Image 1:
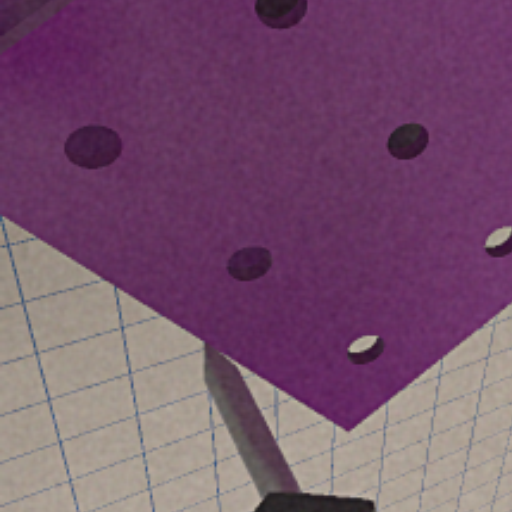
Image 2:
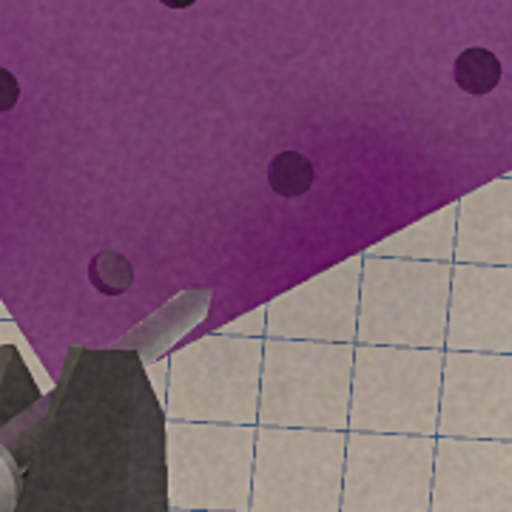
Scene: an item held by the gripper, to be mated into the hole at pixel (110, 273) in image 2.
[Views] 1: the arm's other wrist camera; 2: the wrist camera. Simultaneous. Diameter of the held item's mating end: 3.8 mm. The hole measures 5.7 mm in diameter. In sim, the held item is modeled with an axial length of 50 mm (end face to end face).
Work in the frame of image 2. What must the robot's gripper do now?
Tilt the item's rear end 2.7° right, pivoting on its leading end. Move the item 1.77 cm left and 0.34 cm down in the image. Then push it straight in.
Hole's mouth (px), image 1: (93, 147)
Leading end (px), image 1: (206, 344)
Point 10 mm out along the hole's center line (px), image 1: (116, 198)
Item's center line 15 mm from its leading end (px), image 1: (248, 428)
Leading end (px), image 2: (210, 290)
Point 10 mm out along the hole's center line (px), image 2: (76, 298)
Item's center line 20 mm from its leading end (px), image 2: (132, 352)
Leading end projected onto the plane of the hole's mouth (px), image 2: (253, 248)
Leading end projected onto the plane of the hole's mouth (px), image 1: (165, 257)
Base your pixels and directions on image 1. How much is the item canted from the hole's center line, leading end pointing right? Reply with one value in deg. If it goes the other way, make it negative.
-1.1
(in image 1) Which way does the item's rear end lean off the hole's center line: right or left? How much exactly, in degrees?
1.1° right
